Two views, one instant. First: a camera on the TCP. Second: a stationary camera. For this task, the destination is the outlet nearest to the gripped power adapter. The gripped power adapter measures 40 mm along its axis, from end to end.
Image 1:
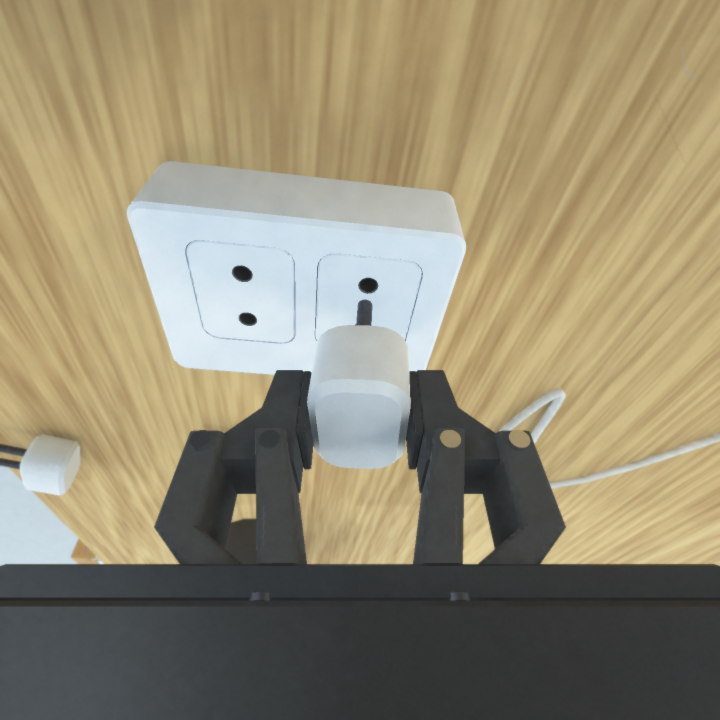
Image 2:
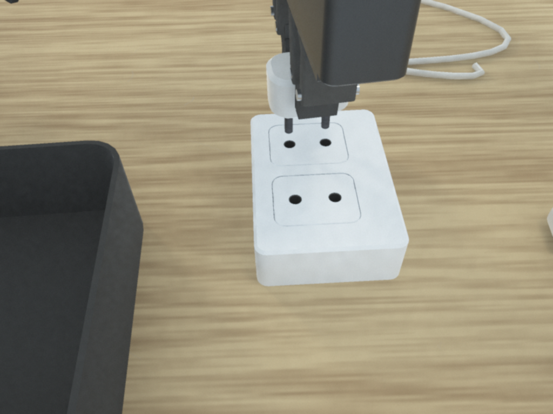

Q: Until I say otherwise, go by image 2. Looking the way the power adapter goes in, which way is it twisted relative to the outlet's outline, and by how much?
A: Counterclockwise, 6°
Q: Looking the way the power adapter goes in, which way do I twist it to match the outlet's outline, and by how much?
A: Clockwise, 6°
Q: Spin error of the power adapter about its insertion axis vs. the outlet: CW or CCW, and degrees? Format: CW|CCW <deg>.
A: CCW 6
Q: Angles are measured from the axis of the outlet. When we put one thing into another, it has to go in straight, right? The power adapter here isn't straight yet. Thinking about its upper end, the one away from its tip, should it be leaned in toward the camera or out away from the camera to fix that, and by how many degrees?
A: Out away from the camera, 2 degrees.
